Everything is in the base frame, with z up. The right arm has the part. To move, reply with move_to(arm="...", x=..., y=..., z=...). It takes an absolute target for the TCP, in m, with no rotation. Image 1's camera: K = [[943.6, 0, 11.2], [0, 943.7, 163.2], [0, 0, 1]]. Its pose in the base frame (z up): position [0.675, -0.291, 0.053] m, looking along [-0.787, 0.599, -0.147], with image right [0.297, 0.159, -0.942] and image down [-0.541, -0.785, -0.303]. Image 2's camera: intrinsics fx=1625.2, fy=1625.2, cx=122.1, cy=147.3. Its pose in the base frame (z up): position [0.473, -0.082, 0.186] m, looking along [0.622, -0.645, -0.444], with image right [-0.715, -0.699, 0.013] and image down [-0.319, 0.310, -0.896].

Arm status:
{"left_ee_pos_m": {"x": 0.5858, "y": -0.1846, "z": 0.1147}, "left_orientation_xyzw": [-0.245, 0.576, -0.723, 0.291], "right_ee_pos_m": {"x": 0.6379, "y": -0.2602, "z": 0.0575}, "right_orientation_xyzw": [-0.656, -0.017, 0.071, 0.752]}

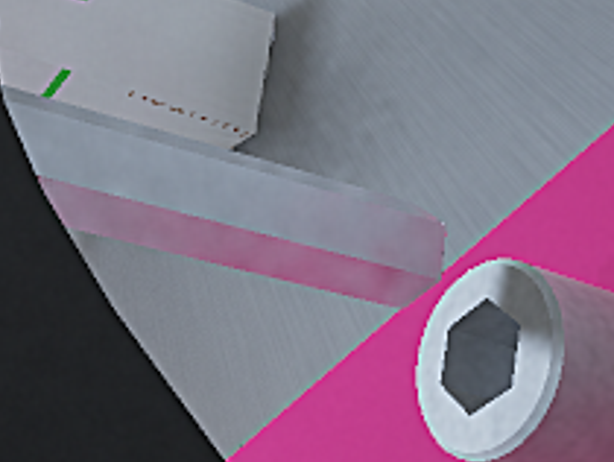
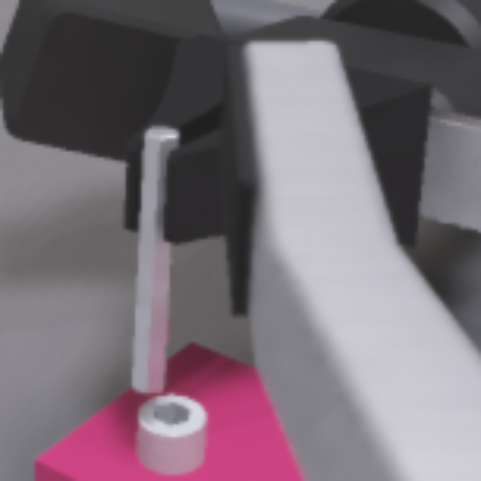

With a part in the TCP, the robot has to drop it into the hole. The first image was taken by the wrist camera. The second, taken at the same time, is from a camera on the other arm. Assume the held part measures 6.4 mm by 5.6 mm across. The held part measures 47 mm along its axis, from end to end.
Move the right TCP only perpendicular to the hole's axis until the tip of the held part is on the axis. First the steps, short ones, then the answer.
Now at {"x": 0.6379, "y": -0.2602, "z": 0.0575}
Move by {"x": -0.0027, "y": -0.0035, "z": 0.0000}
x: 0.6379 - 0.0027 = 0.6352
y: -0.2602 - 0.0035 = -0.2637
z: 0.0575 + 0.0000 = 0.0575
Answer: move_to(arm="right", x=0.6352, y=-0.2637, z=0.0575)
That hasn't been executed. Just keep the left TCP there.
move_to(arm="left", x=0.5858, y=-0.1846, z=0.1147)
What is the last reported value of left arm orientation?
[-0.245, 0.576, -0.723, 0.291]
